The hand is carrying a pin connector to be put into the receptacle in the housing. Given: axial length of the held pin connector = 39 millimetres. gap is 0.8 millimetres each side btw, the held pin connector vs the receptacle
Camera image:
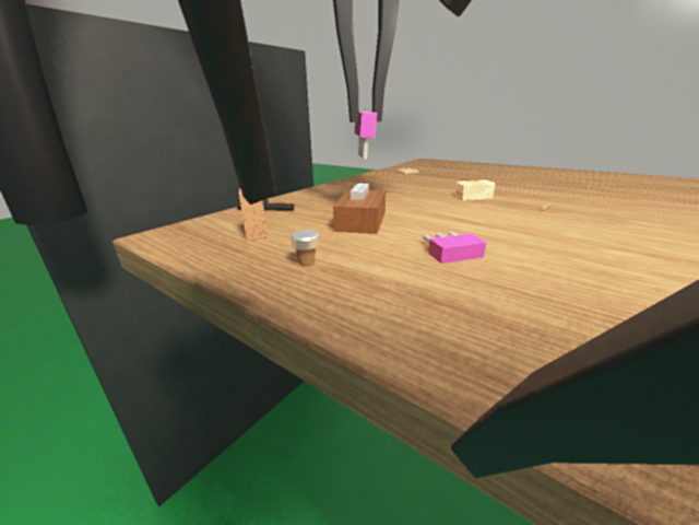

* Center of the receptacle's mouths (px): (360, 187)
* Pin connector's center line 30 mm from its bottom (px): (364, 123)
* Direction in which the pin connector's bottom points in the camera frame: [-0.06, 0.90, 0.43]
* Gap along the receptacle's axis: 30.4 mm
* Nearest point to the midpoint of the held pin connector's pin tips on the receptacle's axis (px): (359, 156)
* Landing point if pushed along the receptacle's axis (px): (362, 188)
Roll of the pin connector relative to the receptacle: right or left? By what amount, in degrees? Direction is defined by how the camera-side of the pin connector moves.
Right, 19°
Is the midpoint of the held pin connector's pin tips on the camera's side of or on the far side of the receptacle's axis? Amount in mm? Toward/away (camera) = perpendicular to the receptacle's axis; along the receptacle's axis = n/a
Can't tell exactly from this view: probably between 9.0 mm to the camera's side and 13.0 mm to the far side. A closer look or another angle would help.
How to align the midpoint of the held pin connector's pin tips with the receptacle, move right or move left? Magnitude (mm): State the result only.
Left, 2.4 mm
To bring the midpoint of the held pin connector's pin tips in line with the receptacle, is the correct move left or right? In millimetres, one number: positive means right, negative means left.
-2.4
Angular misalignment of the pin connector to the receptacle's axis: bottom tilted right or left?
Left
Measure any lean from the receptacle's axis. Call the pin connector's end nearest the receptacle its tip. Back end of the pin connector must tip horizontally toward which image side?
Left
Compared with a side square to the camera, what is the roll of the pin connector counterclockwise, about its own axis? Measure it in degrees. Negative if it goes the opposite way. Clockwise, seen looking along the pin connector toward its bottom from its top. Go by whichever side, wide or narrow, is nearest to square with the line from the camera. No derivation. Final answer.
11
